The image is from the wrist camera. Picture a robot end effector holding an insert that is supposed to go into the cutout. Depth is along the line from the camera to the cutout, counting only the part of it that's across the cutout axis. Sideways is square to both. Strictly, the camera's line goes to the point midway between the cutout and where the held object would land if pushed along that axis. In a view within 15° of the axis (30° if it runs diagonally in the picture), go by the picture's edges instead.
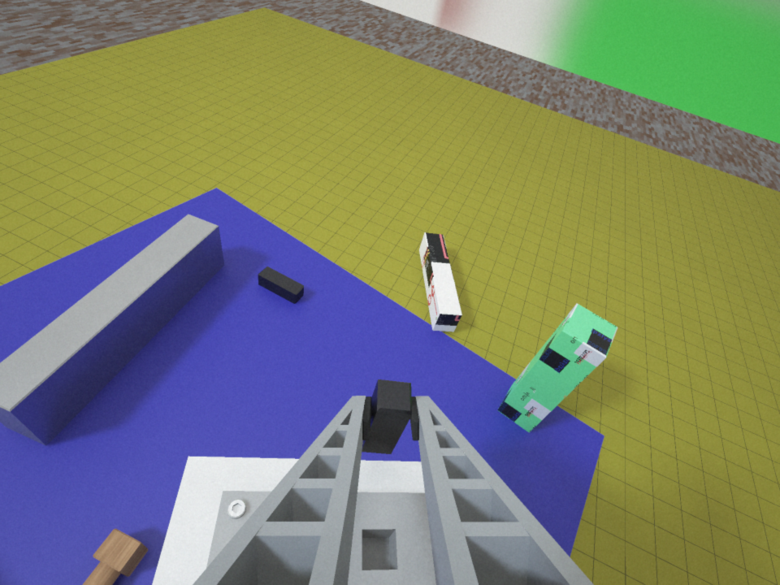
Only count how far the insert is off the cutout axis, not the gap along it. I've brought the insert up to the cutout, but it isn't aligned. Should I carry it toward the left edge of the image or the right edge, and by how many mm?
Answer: The right edge, 17.7 mm

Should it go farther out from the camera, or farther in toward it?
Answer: Farther in toward the camera, 29.1 mm.

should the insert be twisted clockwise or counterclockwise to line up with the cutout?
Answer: counterclockwise
